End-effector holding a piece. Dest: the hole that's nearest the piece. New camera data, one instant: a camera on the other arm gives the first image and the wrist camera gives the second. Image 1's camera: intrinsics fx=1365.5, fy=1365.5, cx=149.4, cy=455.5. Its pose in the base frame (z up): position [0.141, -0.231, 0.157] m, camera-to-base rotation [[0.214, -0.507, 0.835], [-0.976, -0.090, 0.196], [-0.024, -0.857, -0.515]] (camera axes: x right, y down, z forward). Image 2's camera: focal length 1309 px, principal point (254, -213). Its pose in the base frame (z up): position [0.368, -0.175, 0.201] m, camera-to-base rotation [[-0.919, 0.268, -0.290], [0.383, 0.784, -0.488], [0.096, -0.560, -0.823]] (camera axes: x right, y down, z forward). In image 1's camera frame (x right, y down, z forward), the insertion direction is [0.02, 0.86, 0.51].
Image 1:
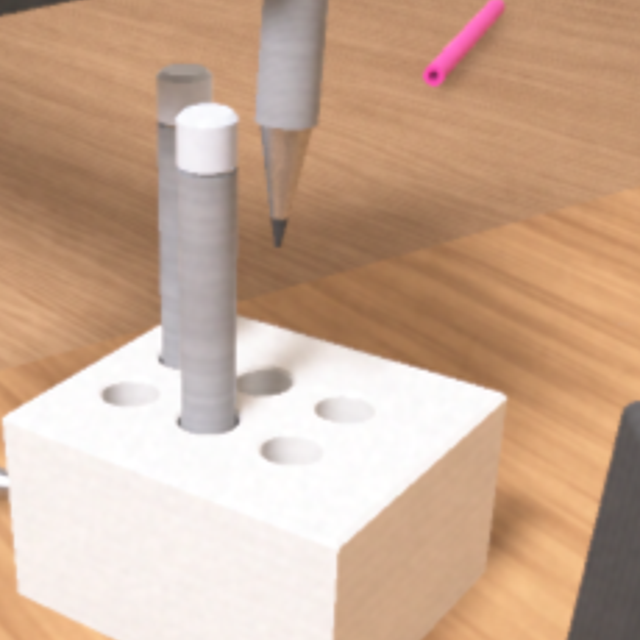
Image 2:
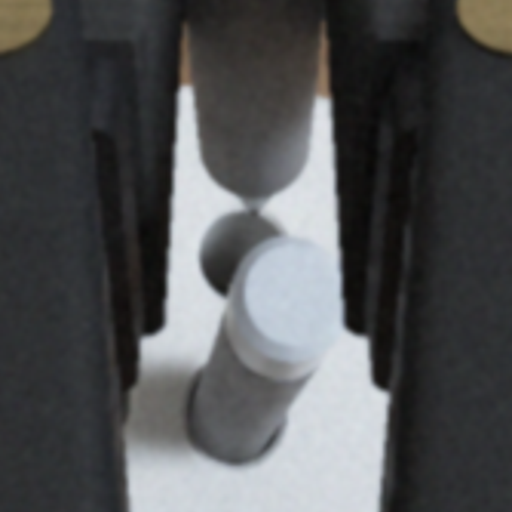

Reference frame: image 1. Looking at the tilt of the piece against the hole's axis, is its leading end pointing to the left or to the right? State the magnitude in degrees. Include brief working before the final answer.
Leading end at (277, 246)
30 mm back along its center line: (291, 51)
If it were straight, that would be at (282, 54)
The difference has a component of 9.2 px to the right
At about 6.83 px/mm, that's 9.2 / 6.83 = 1.3 mm
Its rear end leans asin(1.3 / 30) = 2° that way, so its leading end points to the left
Answer: 2° left
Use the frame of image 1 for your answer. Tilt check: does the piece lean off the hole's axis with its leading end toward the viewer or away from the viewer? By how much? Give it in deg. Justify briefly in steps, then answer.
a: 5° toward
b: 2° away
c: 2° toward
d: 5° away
If it were straight, the piece would be seen about 68° from end-on
It's seen about 73° from end-on
Its rear end leans 73 - 68 = 5° away from the viewer, so its leading end points toward the viewer
Answer: a
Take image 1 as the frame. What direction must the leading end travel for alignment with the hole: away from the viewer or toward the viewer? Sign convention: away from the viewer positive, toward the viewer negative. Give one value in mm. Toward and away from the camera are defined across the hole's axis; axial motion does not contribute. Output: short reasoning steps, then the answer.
Image 1: leading end at (277, 246), hole at (291, 447)
Image 2: leading end at (254, 210), hole at (243, 254)
Let g be the gap along the axis, d the offset away from image 1's camera, and s the offset to the right in image 1
s ≈ -3.3 mm
In image 1 it looks 31.6 mm out along the axis: 0.86 g + 0.51 d = 31.6
In image 2 it looks 4.1 mm out along the axis: 0.27 g - 0.72 d + 0.65 s = 4.1
Solving: g = 34.3 mm, d = 4.2 mm
Answer: -4.2
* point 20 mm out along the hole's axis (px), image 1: (295, 340)
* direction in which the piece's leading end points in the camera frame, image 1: [-0.03, 0.90, 0.44]
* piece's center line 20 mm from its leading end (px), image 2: (254, 140)
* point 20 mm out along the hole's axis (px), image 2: (259, 204)
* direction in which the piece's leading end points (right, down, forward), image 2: [0.00, 0.56, 0.83]
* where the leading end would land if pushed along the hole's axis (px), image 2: (226, 296)
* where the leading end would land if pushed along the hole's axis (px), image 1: (272, 435)
